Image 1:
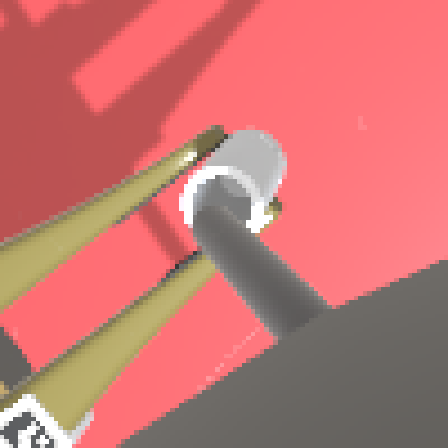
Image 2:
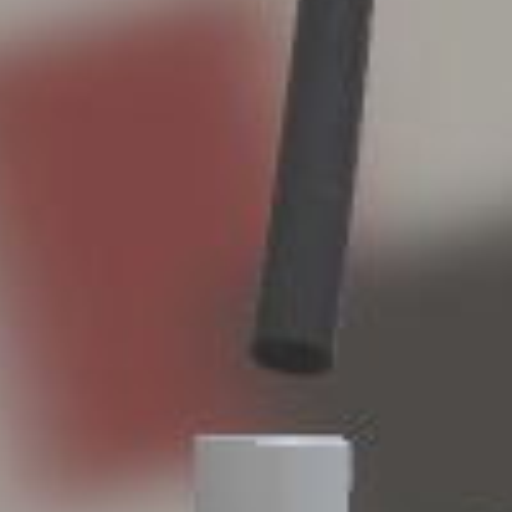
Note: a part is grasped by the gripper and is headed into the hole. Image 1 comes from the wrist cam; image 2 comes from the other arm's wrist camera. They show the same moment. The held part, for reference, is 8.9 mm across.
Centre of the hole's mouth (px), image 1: (221, 205)
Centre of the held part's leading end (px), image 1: (214, 227)
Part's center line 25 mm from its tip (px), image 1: (243, 259)
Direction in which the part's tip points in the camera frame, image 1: [-0.17, -0.25, 0.95]
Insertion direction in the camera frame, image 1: [0.21, -0.31, 0.93]
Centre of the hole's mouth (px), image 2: (272, 437)
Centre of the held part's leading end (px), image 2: (291, 357)
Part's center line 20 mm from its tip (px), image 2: (313, 192)
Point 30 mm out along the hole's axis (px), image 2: (270, 151)
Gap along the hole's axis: 8 mm
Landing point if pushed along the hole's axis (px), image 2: (290, 438)
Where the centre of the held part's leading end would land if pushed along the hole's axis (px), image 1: (221, 216)
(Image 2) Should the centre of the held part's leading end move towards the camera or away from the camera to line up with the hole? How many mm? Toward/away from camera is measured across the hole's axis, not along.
1 mm away
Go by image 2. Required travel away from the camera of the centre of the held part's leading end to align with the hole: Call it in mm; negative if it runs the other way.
1
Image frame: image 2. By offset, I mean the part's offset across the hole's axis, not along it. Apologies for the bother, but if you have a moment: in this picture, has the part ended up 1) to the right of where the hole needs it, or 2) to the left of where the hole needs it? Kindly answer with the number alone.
1
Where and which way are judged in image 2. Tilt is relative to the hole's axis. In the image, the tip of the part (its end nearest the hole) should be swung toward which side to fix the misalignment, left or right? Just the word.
right
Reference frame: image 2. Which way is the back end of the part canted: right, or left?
It's canted right.
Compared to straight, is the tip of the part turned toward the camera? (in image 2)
Yes
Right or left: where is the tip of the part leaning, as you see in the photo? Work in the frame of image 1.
left
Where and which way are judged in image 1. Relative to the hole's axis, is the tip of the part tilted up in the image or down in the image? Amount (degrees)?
4° down
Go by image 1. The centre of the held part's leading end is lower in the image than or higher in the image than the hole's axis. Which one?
Lower
